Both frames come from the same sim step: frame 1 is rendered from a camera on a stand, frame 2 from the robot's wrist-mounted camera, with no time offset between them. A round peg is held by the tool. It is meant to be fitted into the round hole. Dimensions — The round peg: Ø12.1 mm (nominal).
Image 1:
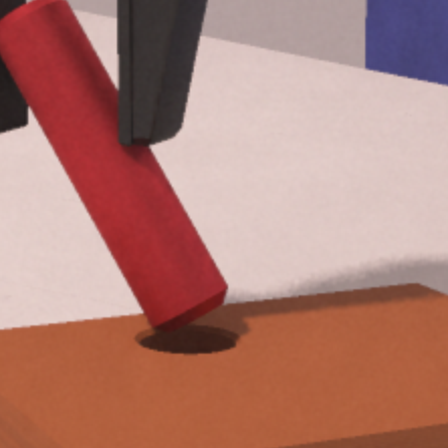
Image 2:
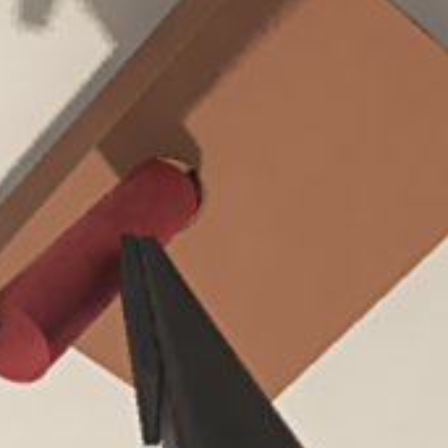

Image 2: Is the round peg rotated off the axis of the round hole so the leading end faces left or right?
right
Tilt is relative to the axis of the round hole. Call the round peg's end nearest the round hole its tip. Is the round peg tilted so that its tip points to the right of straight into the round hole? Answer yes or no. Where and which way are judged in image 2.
yes
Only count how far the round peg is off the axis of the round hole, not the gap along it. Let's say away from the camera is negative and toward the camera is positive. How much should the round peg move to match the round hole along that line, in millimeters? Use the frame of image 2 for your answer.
-2.4 mm
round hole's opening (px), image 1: [187, 338]
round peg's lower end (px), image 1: [196, 317]
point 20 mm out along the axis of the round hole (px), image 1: [187, 197]
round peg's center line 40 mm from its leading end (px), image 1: [57, 70]
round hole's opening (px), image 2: [163, 196]
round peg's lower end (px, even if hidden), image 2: [166, 189]
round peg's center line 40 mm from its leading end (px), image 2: [41, 312]
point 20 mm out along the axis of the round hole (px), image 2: [178, 257]
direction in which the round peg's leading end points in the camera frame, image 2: [0.48, -0.41, 0.77]
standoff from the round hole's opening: 2.4 mm
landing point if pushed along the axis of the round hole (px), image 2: [165, 183]
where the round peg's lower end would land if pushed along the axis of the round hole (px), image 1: [196, 334]
